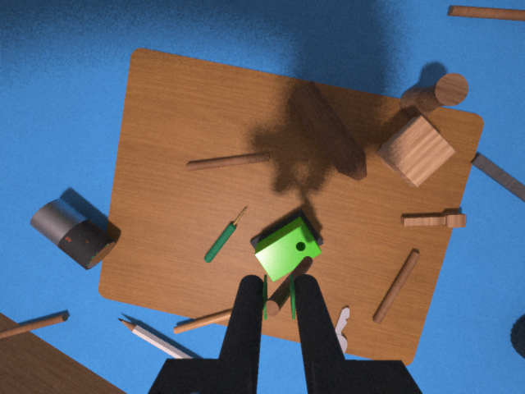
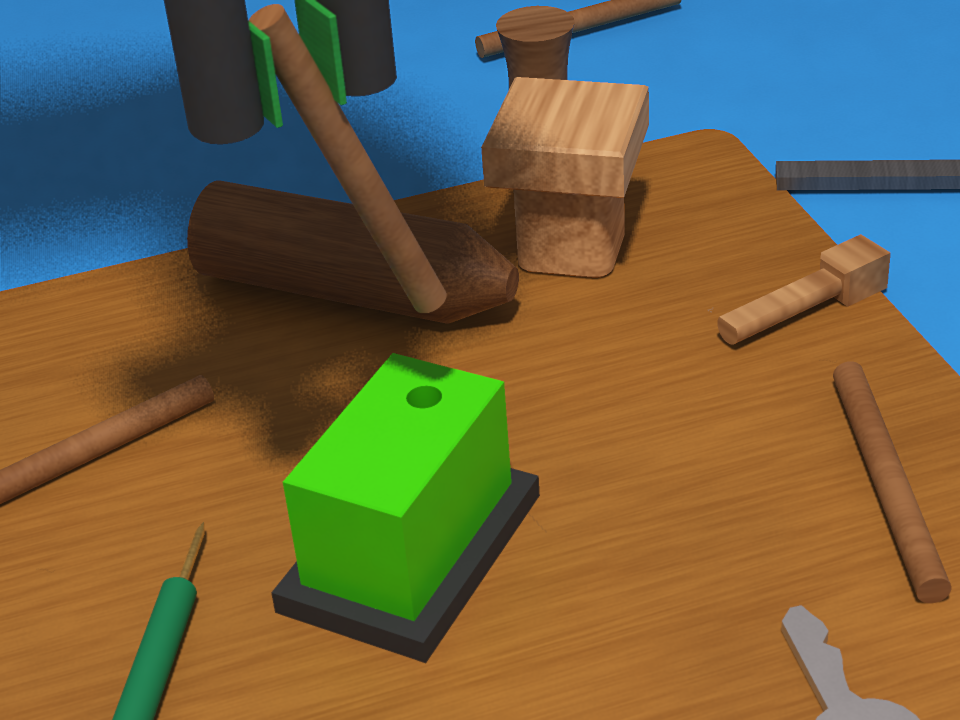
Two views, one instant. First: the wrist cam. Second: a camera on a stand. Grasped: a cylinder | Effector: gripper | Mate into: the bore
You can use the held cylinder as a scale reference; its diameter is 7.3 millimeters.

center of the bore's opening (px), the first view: (300, 246)
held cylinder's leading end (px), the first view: (307, 261)
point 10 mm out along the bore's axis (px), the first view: (302, 250)
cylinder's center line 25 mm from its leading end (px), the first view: (298, 272)
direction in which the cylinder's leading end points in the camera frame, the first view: [0.39, -0.06, 0.92]
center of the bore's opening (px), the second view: (424, 396)
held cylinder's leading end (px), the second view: (430, 300)
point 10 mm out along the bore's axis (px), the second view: (420, 360)
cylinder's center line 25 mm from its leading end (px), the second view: (380, 213)
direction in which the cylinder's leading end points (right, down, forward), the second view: [0.37, 0.65, 0.66]
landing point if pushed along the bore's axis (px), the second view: (440, 398)
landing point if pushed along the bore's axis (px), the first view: (304, 249)
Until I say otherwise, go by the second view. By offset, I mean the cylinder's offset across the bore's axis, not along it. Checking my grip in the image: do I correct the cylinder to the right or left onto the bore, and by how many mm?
Left, 3.4 mm
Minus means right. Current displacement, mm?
-3.4 mm
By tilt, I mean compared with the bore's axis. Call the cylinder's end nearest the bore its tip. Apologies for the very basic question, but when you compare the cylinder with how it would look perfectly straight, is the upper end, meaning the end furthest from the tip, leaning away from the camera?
No
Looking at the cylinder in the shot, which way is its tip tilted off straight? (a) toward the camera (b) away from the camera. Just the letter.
b
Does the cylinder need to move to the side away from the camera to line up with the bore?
Yes
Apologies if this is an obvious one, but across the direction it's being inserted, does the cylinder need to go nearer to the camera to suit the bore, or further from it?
further
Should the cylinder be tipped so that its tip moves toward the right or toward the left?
Its tip should move toward the left.
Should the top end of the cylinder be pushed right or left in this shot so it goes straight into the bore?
Right.
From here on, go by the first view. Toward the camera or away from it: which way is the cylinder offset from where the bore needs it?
Away
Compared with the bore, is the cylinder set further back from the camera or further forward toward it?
Further back
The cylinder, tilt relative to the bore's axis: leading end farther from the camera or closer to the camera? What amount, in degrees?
9° farther
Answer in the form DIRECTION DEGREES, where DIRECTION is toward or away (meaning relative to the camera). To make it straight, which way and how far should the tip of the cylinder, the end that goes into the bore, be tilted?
toward 9
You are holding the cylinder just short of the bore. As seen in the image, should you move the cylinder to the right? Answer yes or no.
No
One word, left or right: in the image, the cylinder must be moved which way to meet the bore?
left
